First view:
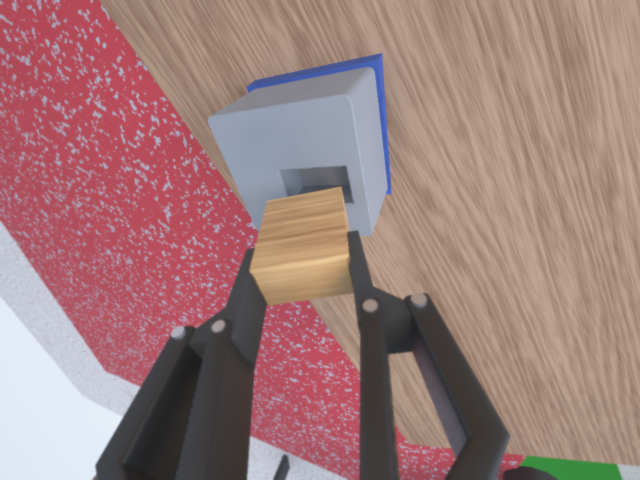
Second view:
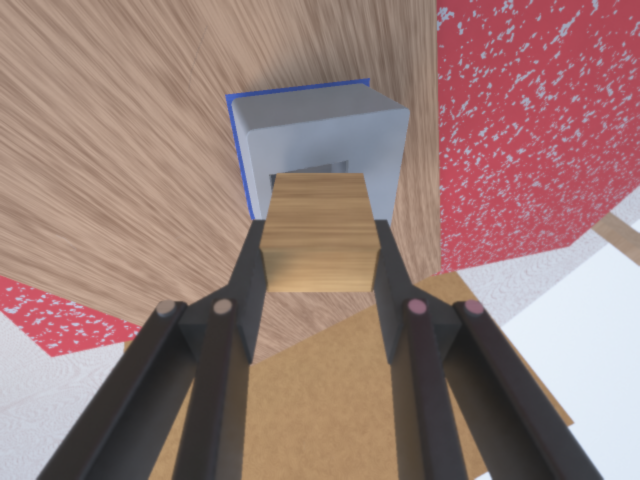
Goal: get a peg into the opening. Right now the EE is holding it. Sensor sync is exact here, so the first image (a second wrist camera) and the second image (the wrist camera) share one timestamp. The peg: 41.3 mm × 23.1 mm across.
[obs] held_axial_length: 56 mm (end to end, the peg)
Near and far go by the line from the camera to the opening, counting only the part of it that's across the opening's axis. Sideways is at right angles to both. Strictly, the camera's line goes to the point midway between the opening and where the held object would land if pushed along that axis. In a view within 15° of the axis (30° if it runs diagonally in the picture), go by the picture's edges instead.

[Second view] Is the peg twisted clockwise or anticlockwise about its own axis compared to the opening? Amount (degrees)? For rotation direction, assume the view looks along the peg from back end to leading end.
Clockwise, 1 deg

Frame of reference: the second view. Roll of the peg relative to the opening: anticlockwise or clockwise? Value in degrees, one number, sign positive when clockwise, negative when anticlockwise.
1

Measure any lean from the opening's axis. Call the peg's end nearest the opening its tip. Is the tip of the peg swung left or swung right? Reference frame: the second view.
It's swung right.

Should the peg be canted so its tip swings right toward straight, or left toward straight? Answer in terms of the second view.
Left

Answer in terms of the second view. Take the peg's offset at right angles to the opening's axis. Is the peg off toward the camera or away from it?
toward

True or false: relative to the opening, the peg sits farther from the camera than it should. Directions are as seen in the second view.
False

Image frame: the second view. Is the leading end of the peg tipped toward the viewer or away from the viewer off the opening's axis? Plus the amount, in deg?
Away, 10 deg
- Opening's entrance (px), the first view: (315, 187)
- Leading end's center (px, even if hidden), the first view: (308, 210)
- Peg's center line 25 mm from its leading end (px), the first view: (307, 237)
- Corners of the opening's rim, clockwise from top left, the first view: (278, 171), (345, 166), (352, 204), (289, 204)
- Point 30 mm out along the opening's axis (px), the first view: (295, 217)
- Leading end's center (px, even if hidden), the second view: (320, 192)
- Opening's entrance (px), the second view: (311, 188)
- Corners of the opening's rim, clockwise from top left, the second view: (271, 175), (346, 161), (345, 198), (276, 213)
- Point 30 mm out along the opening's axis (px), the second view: (330, 218)
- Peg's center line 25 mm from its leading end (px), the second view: (320, 222)
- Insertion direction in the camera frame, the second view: [-0.34, -0.61, 0.72]
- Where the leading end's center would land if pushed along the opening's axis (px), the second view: (310, 178)
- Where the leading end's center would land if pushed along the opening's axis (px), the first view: (317, 195)

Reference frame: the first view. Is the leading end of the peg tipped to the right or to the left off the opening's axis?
Left

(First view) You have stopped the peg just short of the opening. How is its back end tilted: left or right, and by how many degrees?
Right, 15°
